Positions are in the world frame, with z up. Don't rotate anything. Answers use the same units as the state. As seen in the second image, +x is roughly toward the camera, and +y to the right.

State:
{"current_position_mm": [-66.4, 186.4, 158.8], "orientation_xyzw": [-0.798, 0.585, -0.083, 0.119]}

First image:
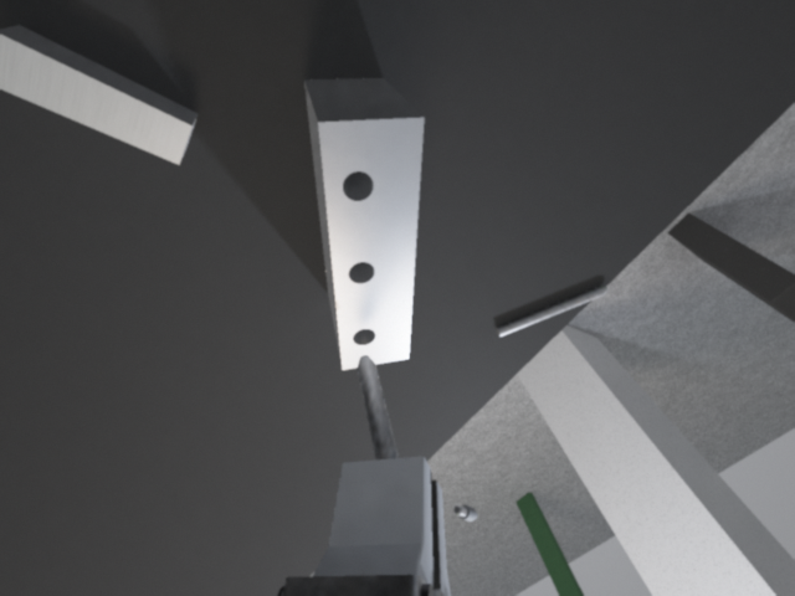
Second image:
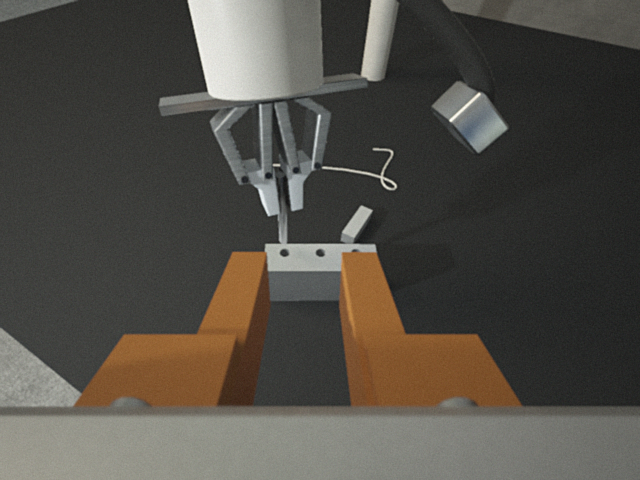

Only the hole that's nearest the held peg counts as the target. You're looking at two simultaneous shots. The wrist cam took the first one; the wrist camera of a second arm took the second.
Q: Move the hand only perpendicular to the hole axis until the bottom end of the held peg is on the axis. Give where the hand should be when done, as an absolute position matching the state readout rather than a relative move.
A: [-64.6, 186.9, 158.8]
